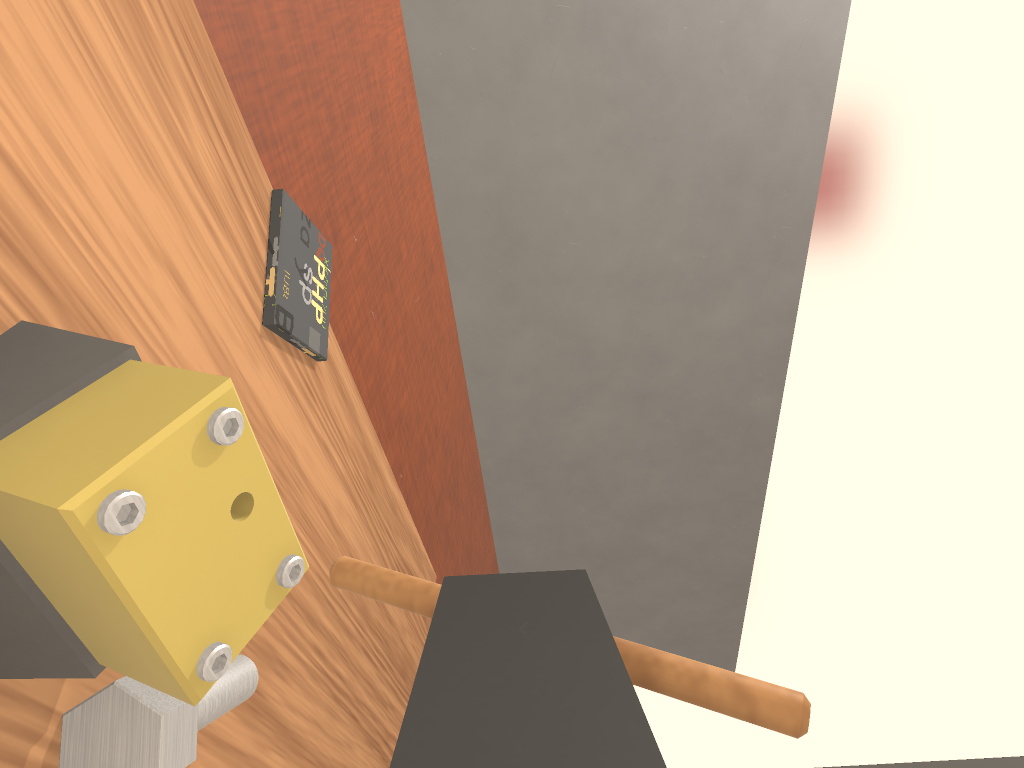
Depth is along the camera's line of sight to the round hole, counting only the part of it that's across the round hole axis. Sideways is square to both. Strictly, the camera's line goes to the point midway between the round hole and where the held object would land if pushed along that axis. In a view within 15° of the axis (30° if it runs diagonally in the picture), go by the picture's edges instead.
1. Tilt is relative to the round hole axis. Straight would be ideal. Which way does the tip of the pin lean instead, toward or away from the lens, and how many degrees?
Away from the lens, 3°
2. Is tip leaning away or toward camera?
away
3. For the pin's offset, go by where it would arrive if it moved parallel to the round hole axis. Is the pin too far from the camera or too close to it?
Too close to the camera, by 7.3 mm.
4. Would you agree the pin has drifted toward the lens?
Yes
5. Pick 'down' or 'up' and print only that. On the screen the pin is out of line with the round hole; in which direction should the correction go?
up
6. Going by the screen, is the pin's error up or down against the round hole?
The error is down on the screen.
